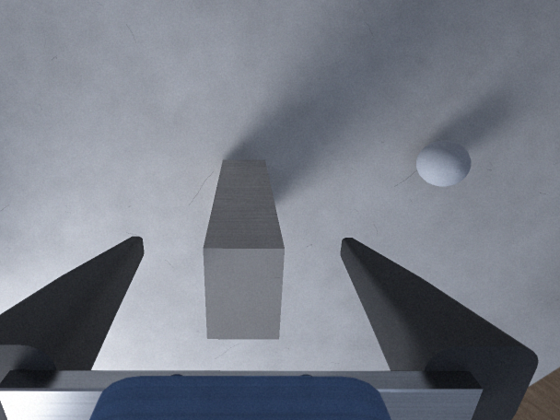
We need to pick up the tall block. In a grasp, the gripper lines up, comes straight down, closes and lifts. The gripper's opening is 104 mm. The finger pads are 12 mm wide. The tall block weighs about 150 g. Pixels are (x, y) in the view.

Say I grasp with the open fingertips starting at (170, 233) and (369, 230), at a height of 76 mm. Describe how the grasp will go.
It's held firmly, and lifts cleanly.
